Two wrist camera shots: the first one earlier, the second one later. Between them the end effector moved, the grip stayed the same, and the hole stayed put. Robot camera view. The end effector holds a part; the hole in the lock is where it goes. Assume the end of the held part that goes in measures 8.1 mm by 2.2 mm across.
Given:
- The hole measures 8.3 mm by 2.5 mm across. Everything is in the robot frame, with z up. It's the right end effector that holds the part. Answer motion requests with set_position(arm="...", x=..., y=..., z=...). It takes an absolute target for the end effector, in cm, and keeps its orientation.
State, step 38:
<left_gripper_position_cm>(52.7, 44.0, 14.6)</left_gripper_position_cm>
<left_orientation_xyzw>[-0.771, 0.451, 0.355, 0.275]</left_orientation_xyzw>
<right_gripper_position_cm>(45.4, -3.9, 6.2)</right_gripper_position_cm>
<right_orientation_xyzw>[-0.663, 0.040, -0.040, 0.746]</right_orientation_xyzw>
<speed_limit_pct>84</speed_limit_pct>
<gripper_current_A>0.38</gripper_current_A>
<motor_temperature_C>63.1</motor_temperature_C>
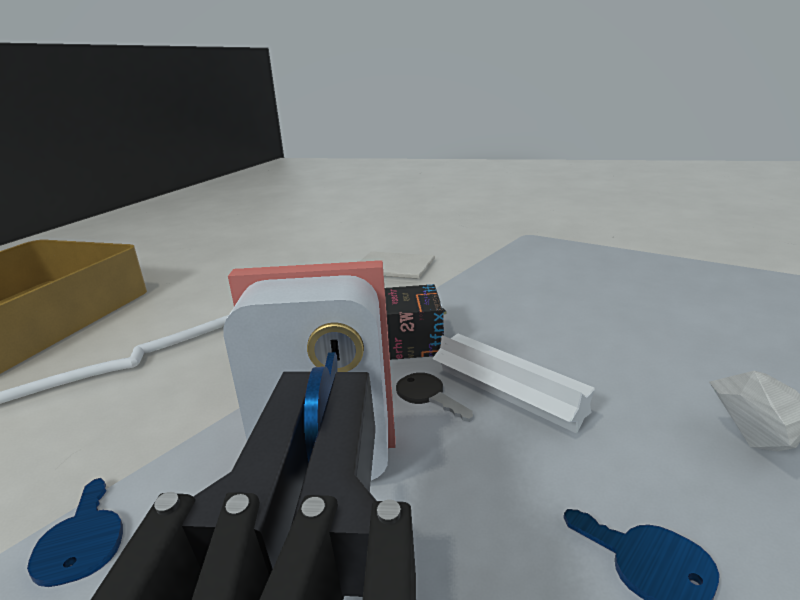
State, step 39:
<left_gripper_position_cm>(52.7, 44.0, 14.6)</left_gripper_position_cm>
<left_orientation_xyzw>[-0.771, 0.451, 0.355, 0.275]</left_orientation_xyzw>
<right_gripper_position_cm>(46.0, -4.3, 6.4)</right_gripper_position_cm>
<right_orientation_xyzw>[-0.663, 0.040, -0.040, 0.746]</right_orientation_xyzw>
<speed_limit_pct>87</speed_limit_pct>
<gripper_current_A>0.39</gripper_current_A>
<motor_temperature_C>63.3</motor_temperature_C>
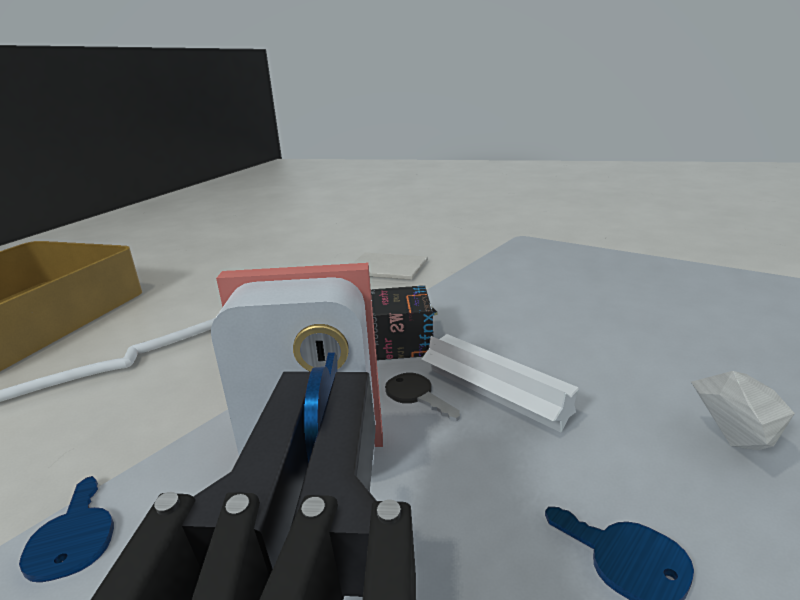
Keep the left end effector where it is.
set_position(arm="left", x=52.7, y=44.0, z=14.6)
